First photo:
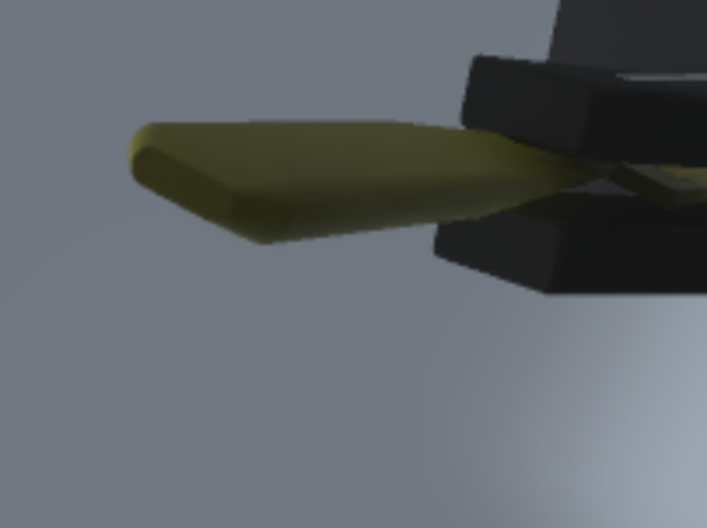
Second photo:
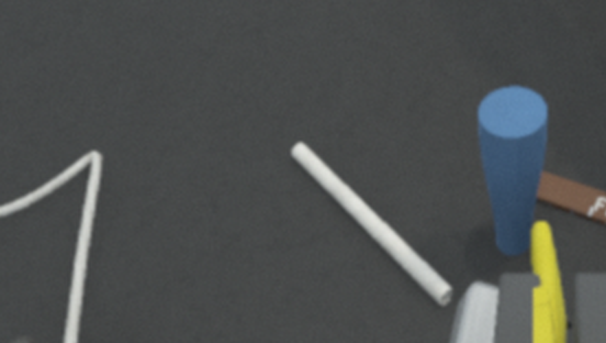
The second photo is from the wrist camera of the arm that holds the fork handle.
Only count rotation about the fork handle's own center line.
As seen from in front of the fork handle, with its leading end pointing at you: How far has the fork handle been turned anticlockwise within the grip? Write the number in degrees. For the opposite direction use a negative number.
-13
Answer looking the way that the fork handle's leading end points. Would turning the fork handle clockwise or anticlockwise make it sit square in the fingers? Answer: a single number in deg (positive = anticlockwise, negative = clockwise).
-13
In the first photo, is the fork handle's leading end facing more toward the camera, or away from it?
Toward
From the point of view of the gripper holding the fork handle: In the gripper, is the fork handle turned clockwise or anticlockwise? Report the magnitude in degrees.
13 degrees anticlockwise
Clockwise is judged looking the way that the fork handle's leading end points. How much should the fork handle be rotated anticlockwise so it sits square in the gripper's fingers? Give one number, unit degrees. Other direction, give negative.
-13
